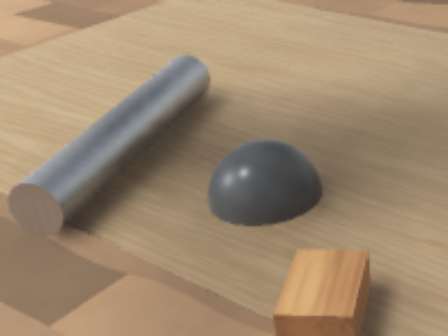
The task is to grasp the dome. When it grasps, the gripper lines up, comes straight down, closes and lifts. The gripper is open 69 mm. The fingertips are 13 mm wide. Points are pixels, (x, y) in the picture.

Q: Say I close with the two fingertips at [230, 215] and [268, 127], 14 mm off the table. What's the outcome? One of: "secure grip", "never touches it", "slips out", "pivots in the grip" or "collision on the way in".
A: slips out
